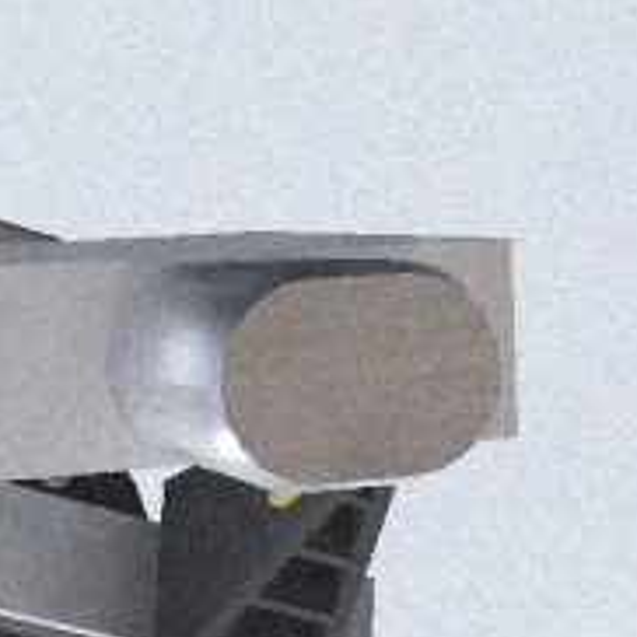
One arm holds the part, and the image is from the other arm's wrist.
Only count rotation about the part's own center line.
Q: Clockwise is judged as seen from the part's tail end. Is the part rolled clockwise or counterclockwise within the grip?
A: clockwise
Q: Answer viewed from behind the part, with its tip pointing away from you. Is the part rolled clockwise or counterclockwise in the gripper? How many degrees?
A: 19° clockwise
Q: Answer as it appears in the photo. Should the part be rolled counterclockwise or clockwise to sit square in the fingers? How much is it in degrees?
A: 19° clockwise
